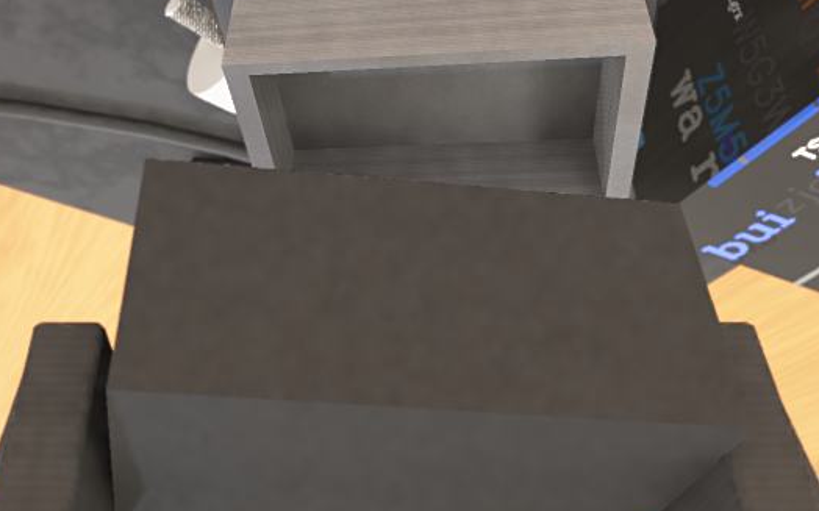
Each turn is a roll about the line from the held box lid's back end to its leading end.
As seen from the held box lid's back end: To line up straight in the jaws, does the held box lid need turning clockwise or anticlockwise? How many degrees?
Anticlockwise, 8°
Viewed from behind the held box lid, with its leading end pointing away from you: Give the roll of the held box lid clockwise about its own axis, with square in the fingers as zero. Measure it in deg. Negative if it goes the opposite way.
8
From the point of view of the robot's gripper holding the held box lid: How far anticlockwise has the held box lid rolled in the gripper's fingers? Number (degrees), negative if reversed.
-8
